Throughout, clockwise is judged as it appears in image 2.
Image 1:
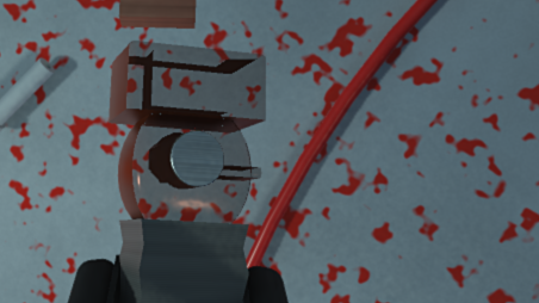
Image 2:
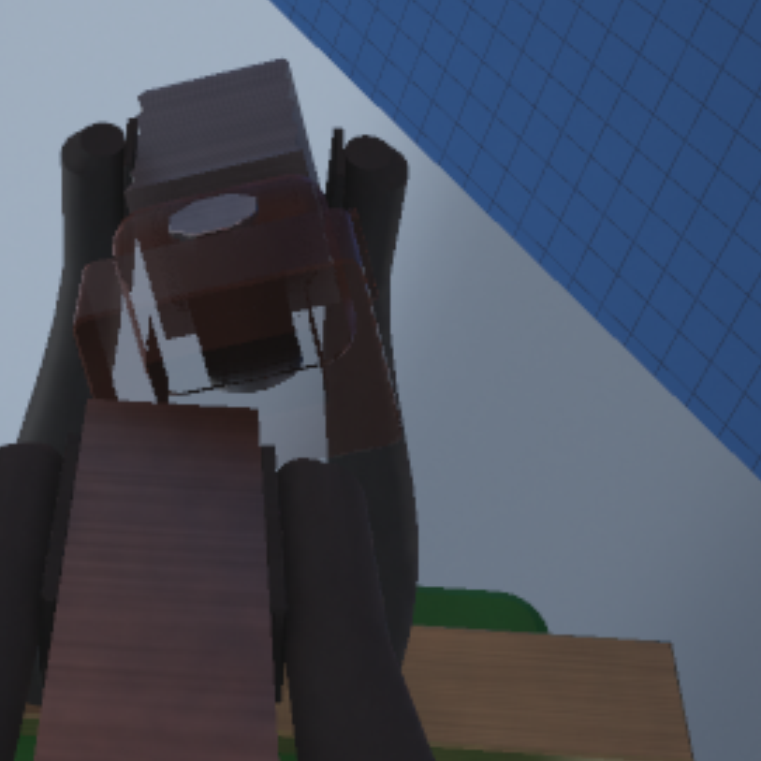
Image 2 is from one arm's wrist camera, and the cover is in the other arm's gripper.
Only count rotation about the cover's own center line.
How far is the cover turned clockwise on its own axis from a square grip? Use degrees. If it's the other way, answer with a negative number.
-16.9
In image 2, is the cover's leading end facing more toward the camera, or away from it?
toward
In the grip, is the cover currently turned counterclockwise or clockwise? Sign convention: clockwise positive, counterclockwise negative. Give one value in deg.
-16.9
